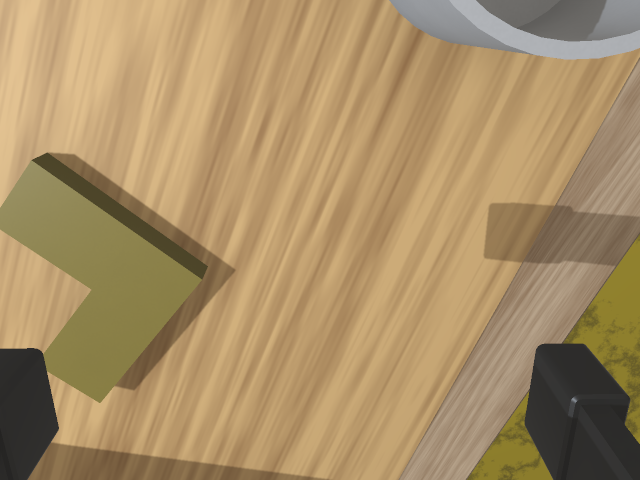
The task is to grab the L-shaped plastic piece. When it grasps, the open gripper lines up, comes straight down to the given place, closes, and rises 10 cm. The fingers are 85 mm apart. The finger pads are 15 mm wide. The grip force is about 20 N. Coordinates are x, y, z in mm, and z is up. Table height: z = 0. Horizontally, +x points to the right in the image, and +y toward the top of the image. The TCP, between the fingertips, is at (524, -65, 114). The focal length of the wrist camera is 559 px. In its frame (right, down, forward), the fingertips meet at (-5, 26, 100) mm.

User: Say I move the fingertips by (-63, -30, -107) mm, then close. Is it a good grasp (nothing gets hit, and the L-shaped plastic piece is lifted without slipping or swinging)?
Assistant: Yes
